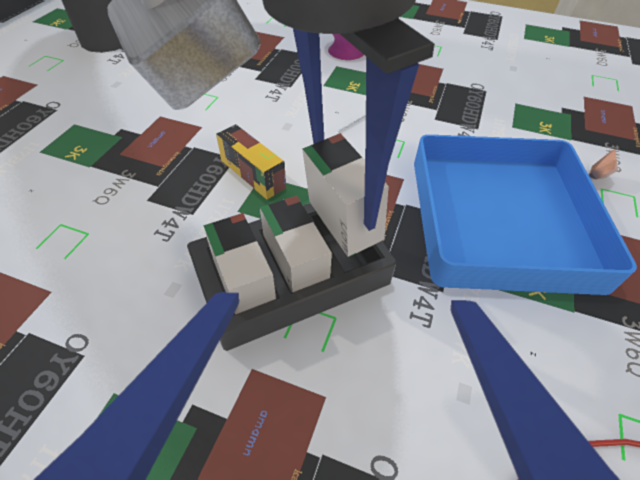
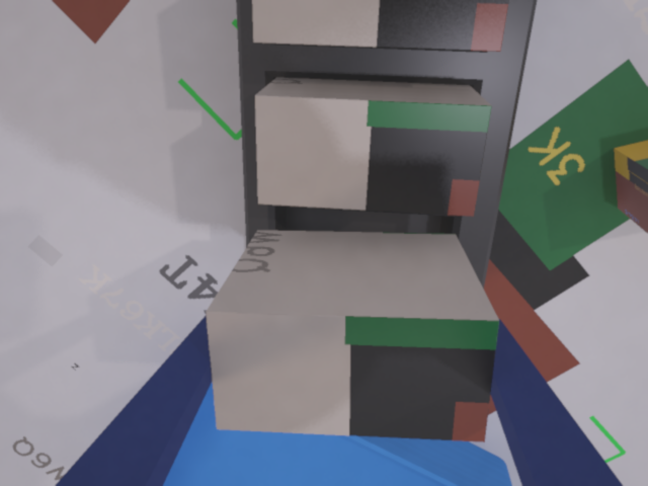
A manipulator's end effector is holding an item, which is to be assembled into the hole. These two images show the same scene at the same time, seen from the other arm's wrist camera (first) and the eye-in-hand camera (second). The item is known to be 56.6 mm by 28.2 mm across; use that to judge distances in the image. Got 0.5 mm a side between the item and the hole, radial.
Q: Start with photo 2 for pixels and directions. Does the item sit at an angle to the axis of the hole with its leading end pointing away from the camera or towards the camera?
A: away
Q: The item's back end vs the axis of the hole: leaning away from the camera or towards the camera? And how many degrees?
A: 5.8° towards
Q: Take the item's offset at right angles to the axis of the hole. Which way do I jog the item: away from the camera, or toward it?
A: away
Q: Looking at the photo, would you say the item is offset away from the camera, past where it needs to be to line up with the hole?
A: No
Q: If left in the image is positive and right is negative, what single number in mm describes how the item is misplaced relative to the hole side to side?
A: +1.6 mm
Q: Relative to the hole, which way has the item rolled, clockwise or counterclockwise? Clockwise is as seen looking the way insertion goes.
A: counterclockwise
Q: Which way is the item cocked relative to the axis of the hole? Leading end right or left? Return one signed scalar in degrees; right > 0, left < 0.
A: -0.4
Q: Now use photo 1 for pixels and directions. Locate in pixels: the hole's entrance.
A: (344, 234)
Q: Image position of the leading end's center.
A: (345, 220)
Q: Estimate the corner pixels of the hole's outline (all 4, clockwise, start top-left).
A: (311, 214), (344, 203), (381, 256), (345, 270)
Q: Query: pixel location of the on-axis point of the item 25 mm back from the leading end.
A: (344, 196)
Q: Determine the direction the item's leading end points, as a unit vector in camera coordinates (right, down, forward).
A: [0.08, 0.60, 0.80]
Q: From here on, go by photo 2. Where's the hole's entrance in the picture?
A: (360, 254)
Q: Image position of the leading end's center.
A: (354, 277)
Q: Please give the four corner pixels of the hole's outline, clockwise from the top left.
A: (273, 208), (455, 218), (443, 298), (275, 287)
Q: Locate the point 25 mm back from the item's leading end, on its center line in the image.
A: (352, 316)
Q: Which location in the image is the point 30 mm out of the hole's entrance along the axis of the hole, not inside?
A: (358, 302)
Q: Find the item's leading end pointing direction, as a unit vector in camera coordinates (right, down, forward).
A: [0.08, -0.33, 0.94]
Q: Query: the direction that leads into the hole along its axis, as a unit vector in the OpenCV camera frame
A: [0.09, -0.43, 0.90]
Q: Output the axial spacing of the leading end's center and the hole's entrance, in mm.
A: 18.8
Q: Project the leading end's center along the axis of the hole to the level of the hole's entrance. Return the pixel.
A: (356, 249)
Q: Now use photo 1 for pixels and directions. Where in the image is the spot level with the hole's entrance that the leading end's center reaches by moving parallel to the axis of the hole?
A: (343, 237)
